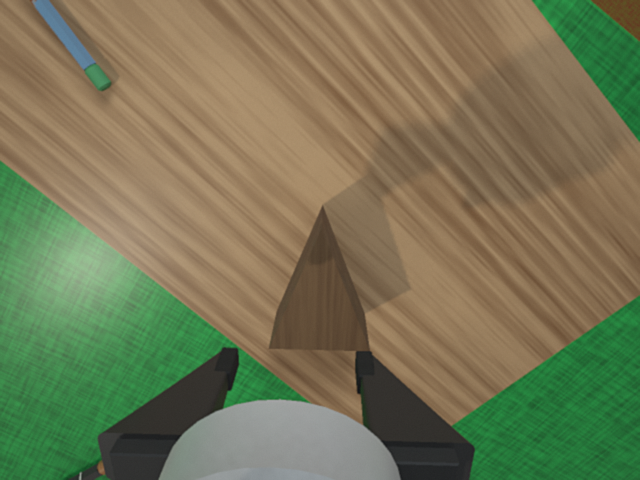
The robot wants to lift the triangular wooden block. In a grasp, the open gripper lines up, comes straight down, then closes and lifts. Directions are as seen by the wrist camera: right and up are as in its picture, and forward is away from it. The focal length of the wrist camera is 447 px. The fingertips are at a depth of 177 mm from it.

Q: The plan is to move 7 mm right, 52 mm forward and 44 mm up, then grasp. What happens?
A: It's held firmly, and lifts cleanly.

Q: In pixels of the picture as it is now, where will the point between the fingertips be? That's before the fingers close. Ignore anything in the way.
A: (315, 245)

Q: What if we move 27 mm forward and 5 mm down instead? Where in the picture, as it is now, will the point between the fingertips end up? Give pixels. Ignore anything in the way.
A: (300, 353)

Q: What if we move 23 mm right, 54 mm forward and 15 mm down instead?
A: (346, 358)

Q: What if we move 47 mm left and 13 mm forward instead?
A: (188, 349)

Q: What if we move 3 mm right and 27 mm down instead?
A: (304, 425)

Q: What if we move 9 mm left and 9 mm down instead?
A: (273, 381)

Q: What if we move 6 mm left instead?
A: (282, 357)

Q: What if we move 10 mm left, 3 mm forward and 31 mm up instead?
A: (272, 279)

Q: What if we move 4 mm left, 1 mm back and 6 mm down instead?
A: (285, 372)
